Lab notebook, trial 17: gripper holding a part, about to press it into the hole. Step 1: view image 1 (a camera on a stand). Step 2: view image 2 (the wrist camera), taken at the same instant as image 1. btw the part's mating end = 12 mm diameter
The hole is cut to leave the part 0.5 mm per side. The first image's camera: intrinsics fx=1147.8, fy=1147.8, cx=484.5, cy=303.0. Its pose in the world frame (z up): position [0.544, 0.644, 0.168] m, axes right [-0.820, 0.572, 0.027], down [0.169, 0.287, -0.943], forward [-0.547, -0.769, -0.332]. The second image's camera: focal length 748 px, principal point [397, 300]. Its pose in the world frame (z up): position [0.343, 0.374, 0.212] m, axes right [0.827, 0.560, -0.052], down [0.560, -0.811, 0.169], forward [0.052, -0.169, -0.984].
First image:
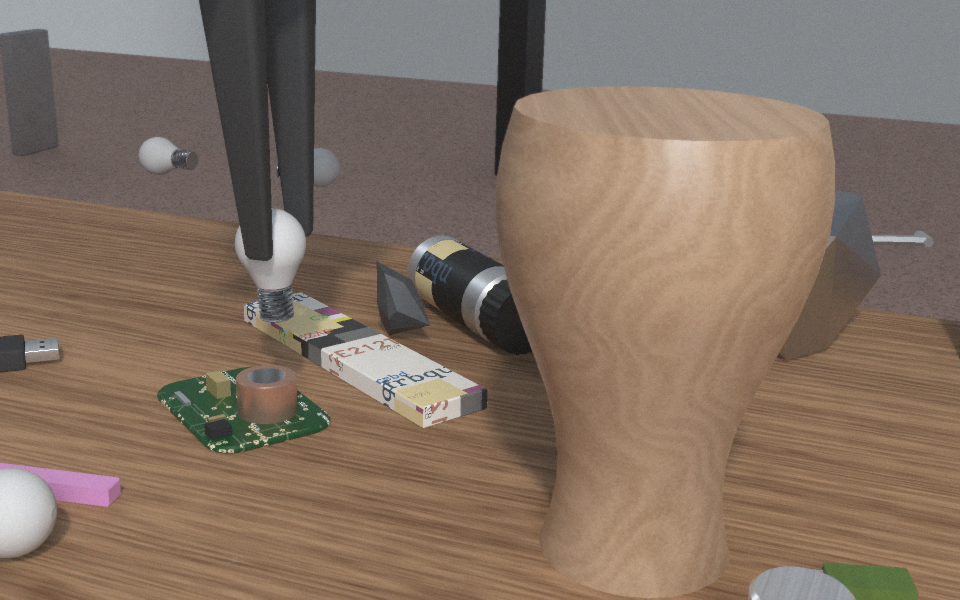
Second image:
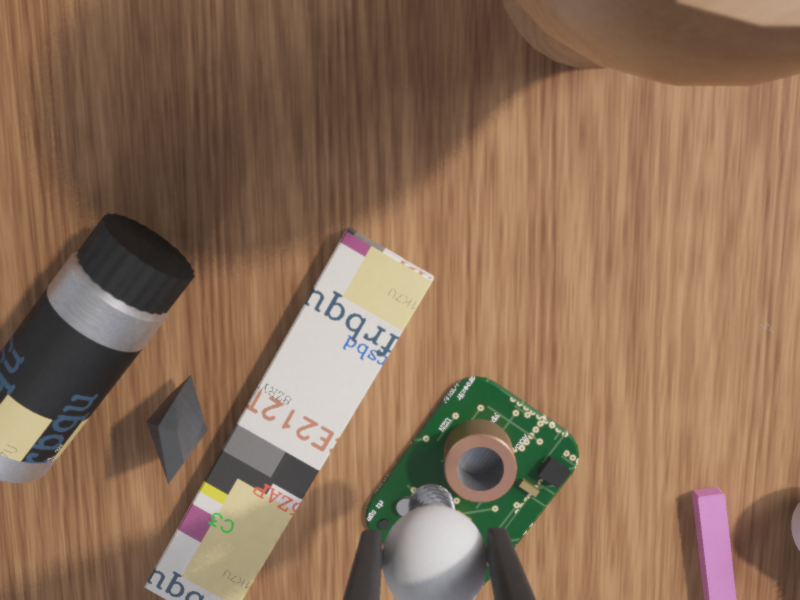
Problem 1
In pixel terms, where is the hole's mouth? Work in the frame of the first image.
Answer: [266, 375]
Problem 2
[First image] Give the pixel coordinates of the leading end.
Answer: [276, 316]
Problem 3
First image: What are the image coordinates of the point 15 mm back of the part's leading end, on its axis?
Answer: [273, 275]
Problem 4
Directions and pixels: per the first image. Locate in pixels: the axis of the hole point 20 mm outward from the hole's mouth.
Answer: [264, 319]
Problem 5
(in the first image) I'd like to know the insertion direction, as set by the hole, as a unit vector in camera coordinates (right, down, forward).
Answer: [-0.03, 0.94, 0.33]
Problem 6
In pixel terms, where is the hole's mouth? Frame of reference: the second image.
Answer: [480, 469]
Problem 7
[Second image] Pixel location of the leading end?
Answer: [431, 504]
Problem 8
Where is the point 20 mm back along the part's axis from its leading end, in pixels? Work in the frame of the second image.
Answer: [433, 545]
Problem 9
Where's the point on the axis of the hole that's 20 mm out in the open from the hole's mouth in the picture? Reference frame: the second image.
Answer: [485, 500]
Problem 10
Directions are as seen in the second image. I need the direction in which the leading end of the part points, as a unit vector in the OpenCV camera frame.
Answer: [0.02, -0.20, 0.98]
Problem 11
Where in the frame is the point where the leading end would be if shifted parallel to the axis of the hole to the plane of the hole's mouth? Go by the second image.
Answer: [431, 479]
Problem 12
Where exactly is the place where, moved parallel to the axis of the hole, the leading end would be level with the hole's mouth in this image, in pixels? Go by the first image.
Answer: [278, 360]
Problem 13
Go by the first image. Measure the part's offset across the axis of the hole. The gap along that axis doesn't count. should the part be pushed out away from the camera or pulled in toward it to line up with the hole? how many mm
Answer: pulled in toward the camera, 13.1 mm
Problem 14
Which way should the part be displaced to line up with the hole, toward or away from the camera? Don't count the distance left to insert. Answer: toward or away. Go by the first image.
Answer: toward
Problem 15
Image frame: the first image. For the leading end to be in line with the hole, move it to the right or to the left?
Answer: Left
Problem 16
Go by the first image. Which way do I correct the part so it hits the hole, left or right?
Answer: left
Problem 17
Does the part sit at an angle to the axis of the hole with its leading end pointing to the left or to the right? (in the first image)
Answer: Right
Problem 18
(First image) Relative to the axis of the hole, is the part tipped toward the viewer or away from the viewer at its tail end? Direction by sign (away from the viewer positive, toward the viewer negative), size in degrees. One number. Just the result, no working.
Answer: -1
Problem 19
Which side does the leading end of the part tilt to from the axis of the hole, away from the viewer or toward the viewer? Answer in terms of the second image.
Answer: Toward
